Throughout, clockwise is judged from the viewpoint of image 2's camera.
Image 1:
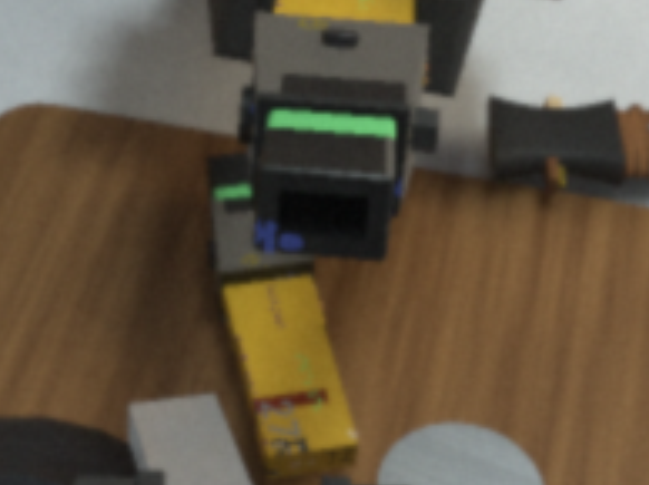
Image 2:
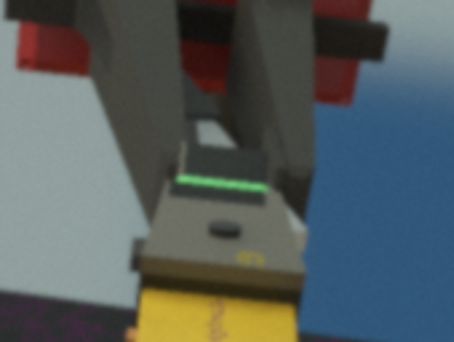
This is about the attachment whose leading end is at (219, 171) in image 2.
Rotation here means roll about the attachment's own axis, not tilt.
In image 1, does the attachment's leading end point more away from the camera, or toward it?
Toward
